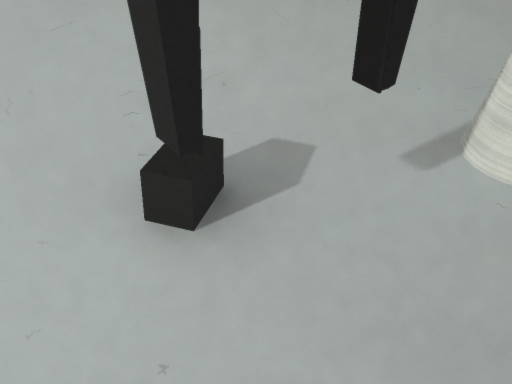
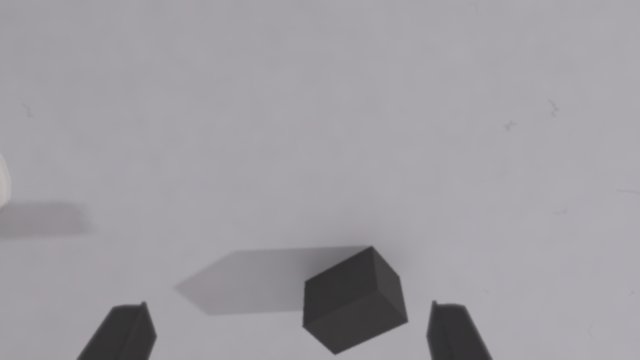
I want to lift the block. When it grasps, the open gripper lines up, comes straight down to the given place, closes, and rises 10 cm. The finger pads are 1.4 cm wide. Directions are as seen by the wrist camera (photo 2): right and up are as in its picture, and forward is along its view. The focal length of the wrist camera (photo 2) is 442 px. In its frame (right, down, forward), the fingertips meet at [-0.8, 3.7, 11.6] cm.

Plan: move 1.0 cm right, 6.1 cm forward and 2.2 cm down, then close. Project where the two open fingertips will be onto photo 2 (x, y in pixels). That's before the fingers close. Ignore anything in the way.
[233, 324] and [415, 324]

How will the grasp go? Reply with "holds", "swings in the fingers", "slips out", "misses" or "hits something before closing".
slips out

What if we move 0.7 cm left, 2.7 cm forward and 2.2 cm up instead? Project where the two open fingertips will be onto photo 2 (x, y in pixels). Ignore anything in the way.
[162, 224] and [387, 223]

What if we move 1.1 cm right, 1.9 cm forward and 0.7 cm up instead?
[209, 278] and [448, 277]

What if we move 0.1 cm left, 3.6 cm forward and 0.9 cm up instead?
[190, 261] and [401, 260]
